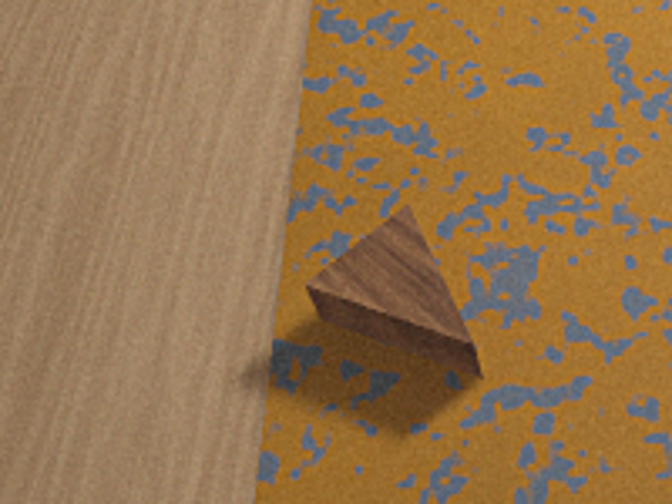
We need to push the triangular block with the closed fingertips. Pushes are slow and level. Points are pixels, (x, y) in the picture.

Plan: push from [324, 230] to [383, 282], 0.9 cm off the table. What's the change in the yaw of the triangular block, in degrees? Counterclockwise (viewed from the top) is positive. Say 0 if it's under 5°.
0
